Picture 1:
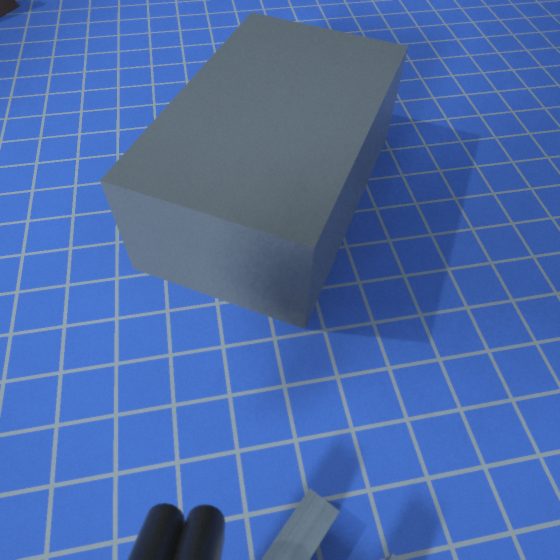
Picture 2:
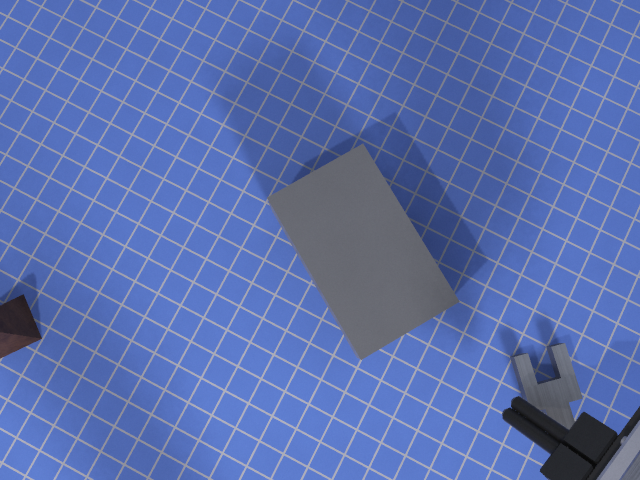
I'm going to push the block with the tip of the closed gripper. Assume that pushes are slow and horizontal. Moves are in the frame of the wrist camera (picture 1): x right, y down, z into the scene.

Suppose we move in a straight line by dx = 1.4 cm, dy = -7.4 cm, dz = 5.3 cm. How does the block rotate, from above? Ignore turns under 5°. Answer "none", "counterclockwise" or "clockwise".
none
